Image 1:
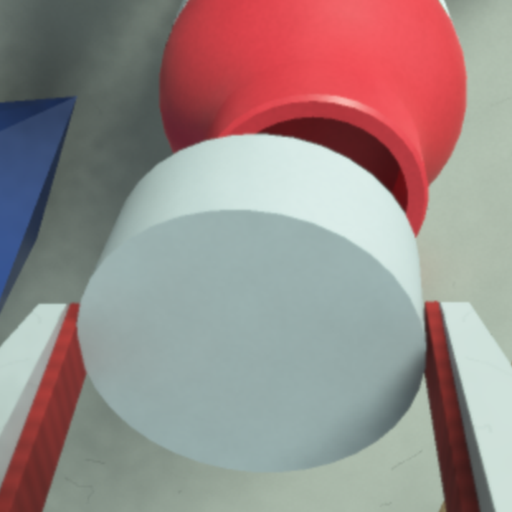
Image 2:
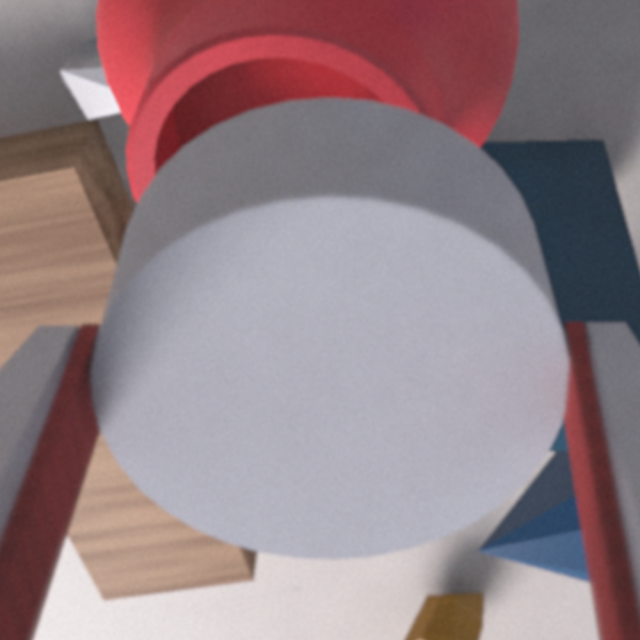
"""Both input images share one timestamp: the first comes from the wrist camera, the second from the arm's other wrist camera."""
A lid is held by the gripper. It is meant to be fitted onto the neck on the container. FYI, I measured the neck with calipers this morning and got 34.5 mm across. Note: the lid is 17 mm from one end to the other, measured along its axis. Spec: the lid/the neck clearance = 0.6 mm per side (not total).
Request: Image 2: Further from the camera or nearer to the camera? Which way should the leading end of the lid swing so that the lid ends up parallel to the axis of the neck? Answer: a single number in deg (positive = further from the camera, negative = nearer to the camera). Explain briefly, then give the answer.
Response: If it were straight, the lid would be seen about 37° from end-on
It's seen about 36° from end-on
Its tail end leans 37 - 36 = 1° nearer to the camera, so its leading end points further from the camera
Answer: -1
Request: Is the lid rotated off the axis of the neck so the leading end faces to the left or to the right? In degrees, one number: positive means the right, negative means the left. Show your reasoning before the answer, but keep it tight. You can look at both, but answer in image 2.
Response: Leading end at (332, 283)
10 mm back along its center line: (332, 349)
If it were straight, that would be at (326, 350)
The difference has a component of 6.5 px to the right
At about 11.27 px/mm, that's 6.5 / 11.27 = 0.6 mm
Its tail end leans asin(0.6 / 10) = 3° that way, so its leading end points to the left
Answer: -3
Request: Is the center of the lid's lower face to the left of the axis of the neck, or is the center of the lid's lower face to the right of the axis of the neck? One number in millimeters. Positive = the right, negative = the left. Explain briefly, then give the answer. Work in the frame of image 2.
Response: Leading end at (332, 283), neck at (284, 176)
Gap along the axis ≈ 18.1 mm
Pushed straight on, it lands at (342, 184)
Its miss has a component of 57.8 px to the right
Scale that way ≈ 9.22 px/mm
Offset = 57.8 / 9.22 = 6.3 mm
Answer: 6.3
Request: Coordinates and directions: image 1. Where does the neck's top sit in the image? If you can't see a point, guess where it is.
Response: (312, 203)
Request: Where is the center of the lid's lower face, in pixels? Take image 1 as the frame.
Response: (265, 270)
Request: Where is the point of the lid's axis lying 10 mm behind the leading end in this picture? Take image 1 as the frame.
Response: (256, 319)
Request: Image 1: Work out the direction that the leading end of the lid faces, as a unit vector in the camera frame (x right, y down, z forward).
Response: [0.07, -0.57, 0.81]
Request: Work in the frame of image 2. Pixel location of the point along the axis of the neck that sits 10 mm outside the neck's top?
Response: (275, 227)
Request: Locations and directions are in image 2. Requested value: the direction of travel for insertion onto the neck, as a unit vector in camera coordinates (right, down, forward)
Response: [0.01, -0.57, 0.82]
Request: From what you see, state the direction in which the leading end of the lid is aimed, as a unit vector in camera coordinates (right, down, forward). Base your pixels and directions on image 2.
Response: [-0.04, -0.56, 0.83]
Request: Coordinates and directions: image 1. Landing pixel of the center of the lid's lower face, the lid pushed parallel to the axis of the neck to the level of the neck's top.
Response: (270, 197)
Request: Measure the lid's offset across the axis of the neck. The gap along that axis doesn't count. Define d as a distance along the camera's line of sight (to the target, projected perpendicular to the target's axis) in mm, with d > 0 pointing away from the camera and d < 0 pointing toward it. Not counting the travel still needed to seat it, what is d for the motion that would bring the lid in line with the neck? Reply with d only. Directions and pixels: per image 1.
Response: 0.7
